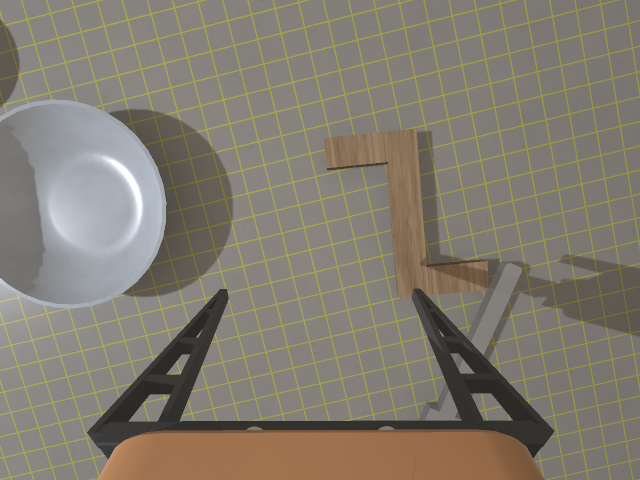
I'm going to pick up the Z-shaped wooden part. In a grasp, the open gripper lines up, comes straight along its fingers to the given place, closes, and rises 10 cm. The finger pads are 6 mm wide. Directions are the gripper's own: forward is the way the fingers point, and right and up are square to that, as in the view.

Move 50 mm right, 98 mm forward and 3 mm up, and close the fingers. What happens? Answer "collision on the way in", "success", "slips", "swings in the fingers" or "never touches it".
success
